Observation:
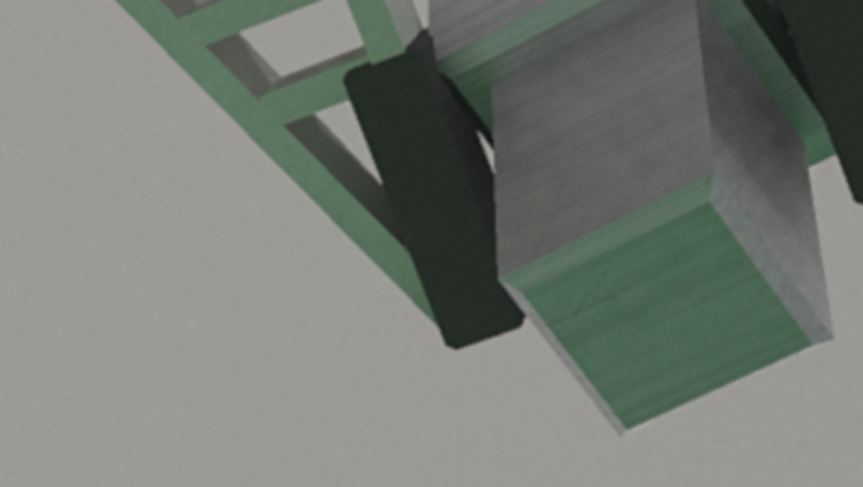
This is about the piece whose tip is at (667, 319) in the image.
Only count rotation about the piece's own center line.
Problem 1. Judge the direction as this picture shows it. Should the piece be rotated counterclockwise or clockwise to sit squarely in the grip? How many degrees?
10° clockwise
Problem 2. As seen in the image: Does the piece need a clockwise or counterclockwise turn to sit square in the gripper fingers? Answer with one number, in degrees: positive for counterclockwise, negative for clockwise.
-10
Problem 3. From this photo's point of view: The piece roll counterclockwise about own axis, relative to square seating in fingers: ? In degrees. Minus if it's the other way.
10
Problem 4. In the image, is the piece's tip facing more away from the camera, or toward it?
toward
